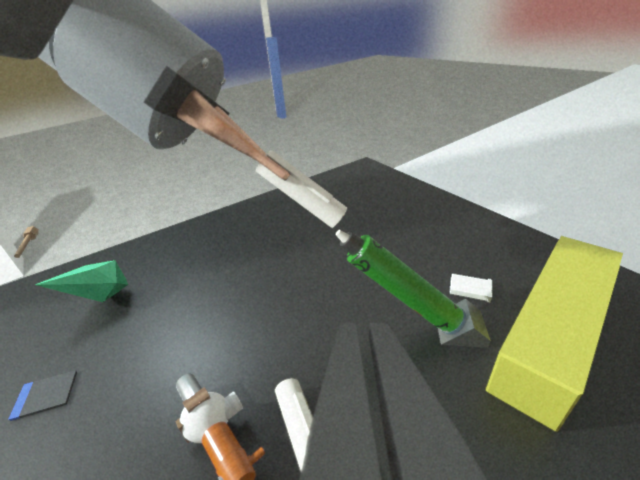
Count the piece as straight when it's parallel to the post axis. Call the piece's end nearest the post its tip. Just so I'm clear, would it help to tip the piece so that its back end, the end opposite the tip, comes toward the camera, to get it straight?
Yes
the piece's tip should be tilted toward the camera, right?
no
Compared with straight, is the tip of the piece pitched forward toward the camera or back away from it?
The tip is pitched forward toward the camera.
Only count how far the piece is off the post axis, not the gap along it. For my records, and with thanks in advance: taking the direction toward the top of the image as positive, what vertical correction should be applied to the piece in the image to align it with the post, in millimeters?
-7 mm
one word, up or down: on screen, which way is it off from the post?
up
